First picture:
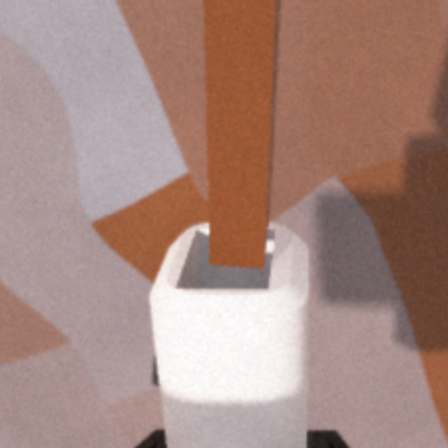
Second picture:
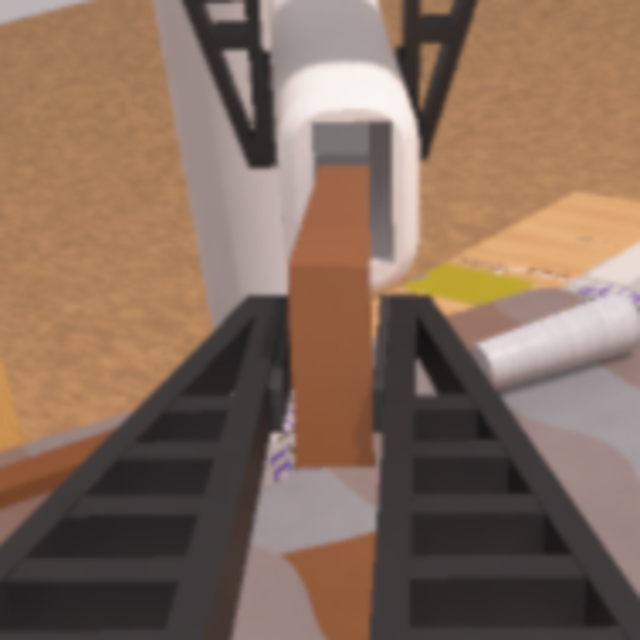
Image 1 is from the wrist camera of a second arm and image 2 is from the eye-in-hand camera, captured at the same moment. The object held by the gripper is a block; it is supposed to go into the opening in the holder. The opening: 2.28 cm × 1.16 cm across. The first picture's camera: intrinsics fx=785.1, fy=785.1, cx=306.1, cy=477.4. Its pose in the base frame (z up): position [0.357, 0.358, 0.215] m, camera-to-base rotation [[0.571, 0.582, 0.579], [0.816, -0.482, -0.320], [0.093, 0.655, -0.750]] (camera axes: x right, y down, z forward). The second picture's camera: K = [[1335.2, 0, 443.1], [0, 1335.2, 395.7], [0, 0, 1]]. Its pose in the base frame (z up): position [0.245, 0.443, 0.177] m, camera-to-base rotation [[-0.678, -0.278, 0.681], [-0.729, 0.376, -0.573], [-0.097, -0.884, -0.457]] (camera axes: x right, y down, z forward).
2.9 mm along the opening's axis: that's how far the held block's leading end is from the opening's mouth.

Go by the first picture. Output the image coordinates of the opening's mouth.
(229, 256)
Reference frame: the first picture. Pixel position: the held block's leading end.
(242, 225)
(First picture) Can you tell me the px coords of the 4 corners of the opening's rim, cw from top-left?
(196, 228), (275, 229), (268, 290), (174, 289)
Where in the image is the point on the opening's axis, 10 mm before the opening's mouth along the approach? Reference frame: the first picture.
(225, 180)
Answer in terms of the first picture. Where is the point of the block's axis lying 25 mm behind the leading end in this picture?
(245, 32)
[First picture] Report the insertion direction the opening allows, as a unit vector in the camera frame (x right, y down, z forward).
[-0.01, 0.81, 0.58]
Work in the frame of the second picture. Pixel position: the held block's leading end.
(345, 229)
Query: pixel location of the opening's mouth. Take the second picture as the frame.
(353, 195)
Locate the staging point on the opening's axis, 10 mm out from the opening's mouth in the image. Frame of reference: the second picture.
(359, 223)
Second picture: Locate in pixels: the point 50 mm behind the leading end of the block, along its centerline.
(339, 297)
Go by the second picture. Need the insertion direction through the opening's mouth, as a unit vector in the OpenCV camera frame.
[-0.13, -0.52, 0.84]
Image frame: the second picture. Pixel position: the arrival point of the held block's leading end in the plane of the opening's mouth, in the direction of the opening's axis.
(344, 221)
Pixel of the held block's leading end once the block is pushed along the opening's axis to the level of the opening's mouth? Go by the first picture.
(243, 246)
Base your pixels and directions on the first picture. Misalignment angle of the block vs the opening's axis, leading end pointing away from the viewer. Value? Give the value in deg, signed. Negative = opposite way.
17
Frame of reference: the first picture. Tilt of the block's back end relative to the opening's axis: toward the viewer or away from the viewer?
toward
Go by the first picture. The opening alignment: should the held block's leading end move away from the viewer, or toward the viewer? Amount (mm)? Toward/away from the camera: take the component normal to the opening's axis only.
toward, 4 mm
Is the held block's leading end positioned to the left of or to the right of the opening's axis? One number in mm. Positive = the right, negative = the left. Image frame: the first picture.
2
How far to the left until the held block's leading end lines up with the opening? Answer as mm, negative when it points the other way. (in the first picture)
2
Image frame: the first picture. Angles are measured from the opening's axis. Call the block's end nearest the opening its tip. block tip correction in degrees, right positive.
3
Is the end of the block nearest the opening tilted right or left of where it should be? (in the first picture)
left
